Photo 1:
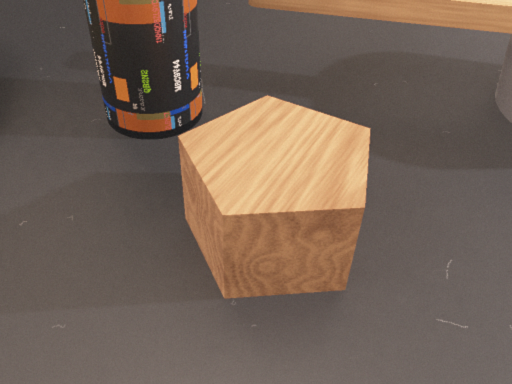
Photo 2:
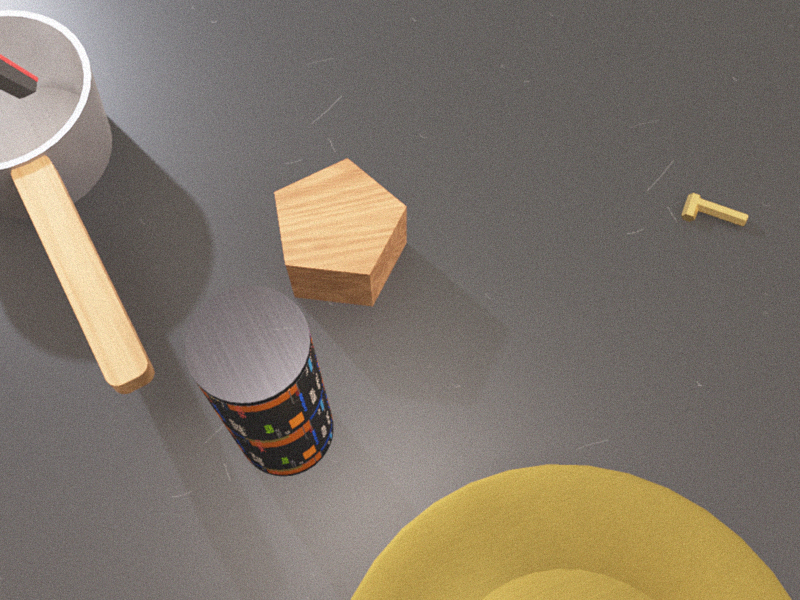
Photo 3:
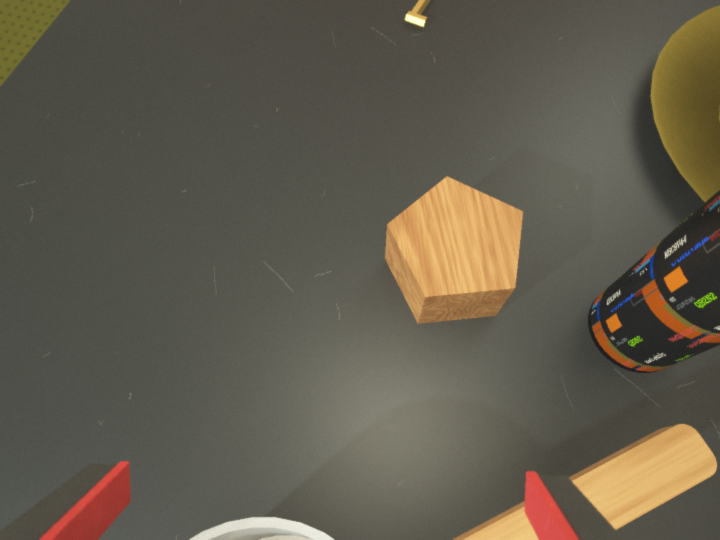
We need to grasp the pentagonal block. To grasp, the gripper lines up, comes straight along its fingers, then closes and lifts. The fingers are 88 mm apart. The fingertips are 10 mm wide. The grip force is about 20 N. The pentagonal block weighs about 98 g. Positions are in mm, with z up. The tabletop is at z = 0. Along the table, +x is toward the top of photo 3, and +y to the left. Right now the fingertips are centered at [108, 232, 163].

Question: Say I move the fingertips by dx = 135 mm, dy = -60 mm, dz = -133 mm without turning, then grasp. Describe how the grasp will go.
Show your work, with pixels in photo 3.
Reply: Open fingertips: [379, 232] and [533, 234]
Their height above the table: 31 mm
Way in: clear.
The fingers overlap it by 18 mm from their tips.
Width at the pads: 73 mm
Once gripped, the pads press on it about 5° from head-on.
Weight: about 98 g
Center of mass: [453, 255]
The pads can hold that.
Answer: It's held firmly, and lifts cleanly.

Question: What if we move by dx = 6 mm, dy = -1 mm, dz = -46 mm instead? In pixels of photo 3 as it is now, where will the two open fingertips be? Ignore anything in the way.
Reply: [201, 462] and [484, 469]

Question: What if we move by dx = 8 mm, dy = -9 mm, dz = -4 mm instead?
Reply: [182, 446] and [554, 454]

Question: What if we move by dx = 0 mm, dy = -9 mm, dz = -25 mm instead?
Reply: [203, 482] and [532, 491]
